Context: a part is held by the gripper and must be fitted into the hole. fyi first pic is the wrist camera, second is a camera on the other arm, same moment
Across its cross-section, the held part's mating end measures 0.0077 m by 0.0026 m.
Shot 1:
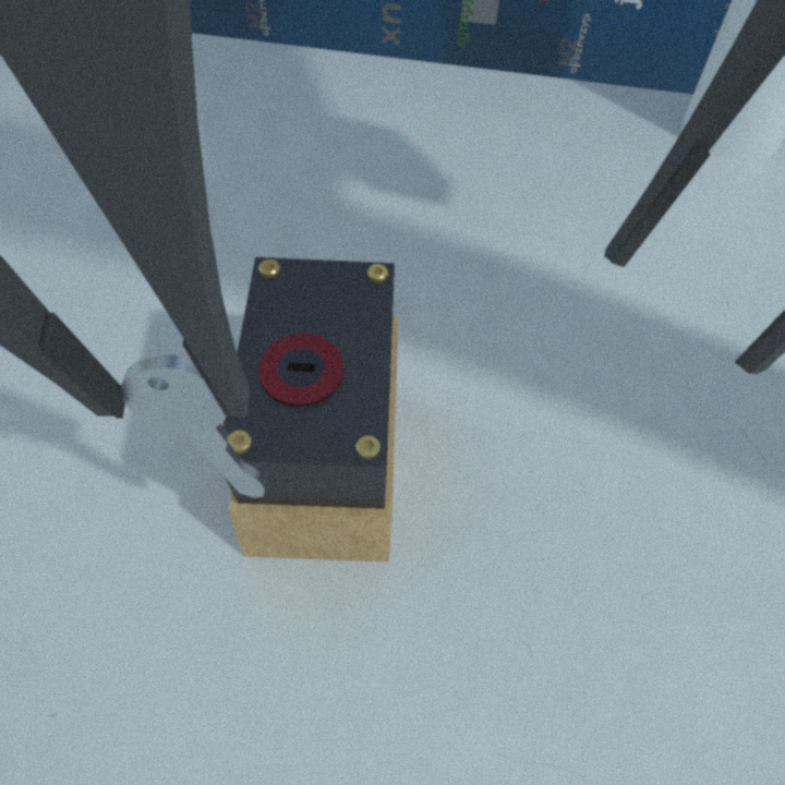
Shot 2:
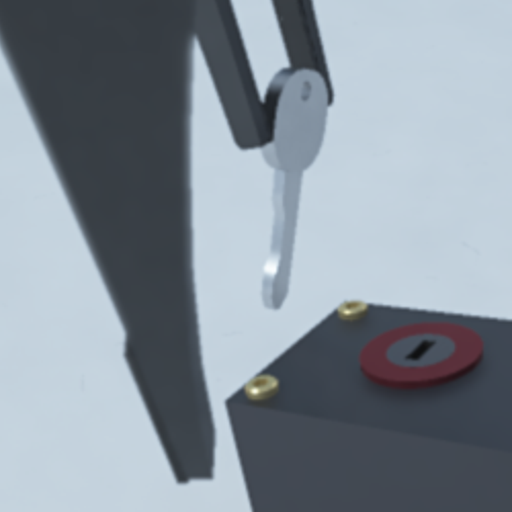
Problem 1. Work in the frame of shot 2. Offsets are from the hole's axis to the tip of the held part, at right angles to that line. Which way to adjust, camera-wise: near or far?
Near.

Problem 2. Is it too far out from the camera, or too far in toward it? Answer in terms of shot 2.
Too far out from the camera, 28.4 mm.

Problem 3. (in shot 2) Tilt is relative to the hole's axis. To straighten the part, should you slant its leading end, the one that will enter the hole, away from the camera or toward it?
away

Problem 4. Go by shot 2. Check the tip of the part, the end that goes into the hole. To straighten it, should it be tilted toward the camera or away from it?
Away from it

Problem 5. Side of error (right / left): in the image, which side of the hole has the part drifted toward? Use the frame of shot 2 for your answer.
Left

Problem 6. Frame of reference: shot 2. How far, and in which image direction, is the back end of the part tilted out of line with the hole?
18° to the right

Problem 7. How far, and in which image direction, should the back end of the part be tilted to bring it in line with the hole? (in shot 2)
18° to the left
